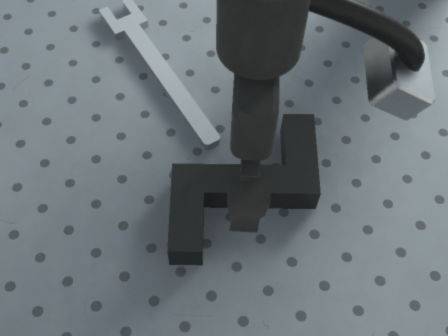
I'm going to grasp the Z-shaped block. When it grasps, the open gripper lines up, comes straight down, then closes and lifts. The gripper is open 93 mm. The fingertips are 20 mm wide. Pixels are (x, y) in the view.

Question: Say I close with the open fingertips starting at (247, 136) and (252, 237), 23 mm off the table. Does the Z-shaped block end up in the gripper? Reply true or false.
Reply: true
